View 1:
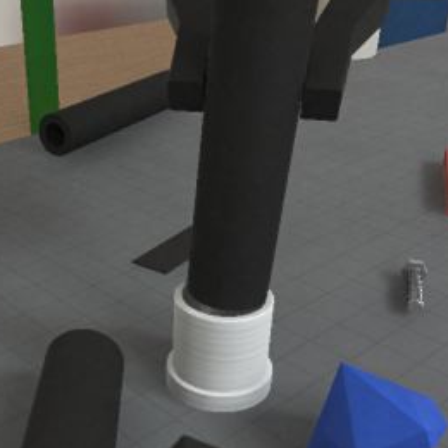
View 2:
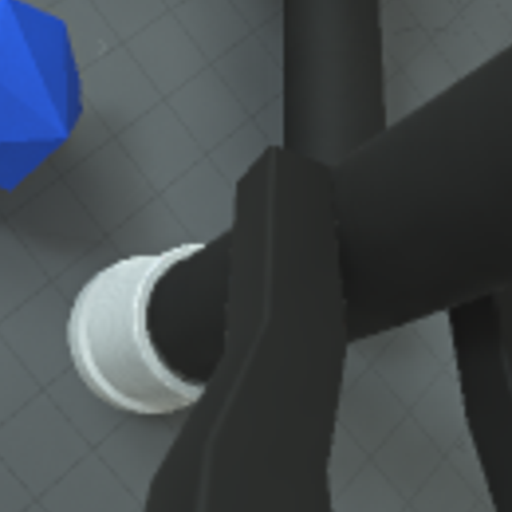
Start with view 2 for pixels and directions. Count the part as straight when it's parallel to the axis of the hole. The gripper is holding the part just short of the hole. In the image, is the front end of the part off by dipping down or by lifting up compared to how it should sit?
down

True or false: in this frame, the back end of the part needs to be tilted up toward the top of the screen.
False
